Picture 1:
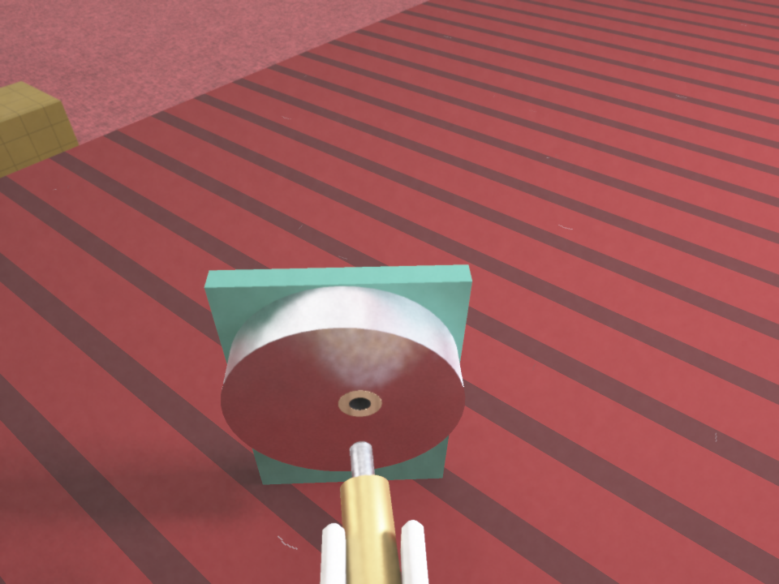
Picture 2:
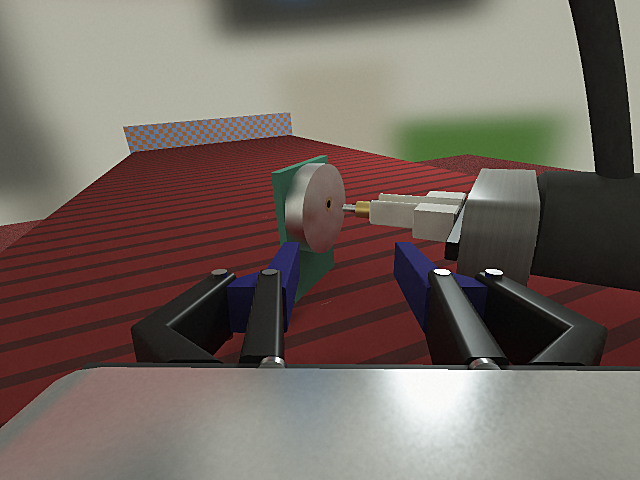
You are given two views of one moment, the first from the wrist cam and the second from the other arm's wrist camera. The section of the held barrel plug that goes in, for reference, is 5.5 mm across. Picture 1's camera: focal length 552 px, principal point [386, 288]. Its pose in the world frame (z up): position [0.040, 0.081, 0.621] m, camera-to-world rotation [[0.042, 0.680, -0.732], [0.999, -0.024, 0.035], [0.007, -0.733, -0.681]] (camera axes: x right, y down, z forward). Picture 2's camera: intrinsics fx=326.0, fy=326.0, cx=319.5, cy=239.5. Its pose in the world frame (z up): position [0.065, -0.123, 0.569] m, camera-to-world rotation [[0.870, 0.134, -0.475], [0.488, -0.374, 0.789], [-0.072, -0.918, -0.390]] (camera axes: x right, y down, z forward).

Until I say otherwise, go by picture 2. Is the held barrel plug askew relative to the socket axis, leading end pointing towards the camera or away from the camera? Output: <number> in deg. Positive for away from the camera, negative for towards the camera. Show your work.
Leading end at [342, 207]
10 mm back along its center line: [356, 209]
If it were straight, that would be at [355, 209]
The difference has a component of 0.5 px away from the camera
At about 0.55 px/mm, that's 0.5 / 0.55 = 0.9 mm
Its tail end leans asin(0.9 / 10) = 5° that way, so its leading end points towards the camera
Answer: -5
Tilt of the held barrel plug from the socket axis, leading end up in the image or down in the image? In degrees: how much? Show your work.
Leading end at [342, 207]
10 mm back along its center line: [356, 209]
If it were straight, that would be at [355, 209]
The difference has a component of 0.1 px up in the image
At about 1.42 px/mm, that's 0.1 / 1.42 = 0.1 mm
Its tail end leans asin(0.1 / 10) = 1° that way, so its leading end points down in the image
Answer: Down, 1°
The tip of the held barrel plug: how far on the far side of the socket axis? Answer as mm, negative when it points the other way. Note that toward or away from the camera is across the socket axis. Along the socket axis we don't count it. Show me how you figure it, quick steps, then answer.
Picture 2: leading end at [342, 207], socket at [328, 204]
Picture 1: leading end at [360, 445], socket at [360, 403]
Let g be the gap along the axis, d the offset away from picture 2's camera, and s the offset downward in picture 2
s ≈ 1.7 mm
In picture 2 it looks 10.3 mm out along the axis: 0.89 g + 0.46 d = 10.3
In picture 1 it looks 0.0 mm across the axis (right is positive): 0.95 d - 0.31 s = 0.0
Solving: g = 11.3 mm, d = 0.6 mm
Answer: 0.6
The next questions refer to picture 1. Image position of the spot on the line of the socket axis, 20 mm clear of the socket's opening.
[360, 473]
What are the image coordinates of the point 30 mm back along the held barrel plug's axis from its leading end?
[372, 571]
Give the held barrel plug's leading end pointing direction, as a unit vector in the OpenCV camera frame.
[-0.12, -0.69, 0.71]
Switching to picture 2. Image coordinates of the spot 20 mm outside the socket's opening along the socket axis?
[353, 206]
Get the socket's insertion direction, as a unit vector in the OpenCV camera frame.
[-0.87, -0.13, 0.48]
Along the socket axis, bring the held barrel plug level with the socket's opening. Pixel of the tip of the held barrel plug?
[328, 206]
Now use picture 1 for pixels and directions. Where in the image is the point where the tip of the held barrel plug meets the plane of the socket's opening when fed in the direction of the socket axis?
[360, 407]
